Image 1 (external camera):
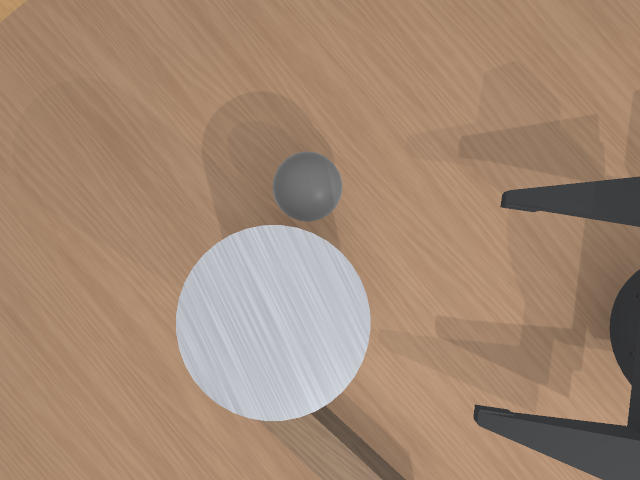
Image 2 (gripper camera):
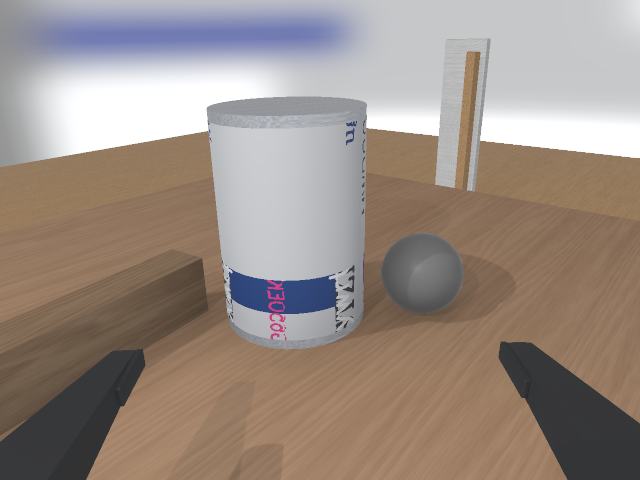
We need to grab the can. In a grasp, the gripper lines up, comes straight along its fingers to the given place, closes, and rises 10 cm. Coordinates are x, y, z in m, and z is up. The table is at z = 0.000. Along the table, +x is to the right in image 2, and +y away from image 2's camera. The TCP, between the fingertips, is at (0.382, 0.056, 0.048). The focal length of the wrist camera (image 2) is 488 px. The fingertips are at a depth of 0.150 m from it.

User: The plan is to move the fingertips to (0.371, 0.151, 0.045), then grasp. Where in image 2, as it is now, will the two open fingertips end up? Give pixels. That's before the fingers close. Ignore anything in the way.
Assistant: (189, 246) and (411, 242)

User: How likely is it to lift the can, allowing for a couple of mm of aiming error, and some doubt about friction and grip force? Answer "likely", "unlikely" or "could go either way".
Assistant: could go either way
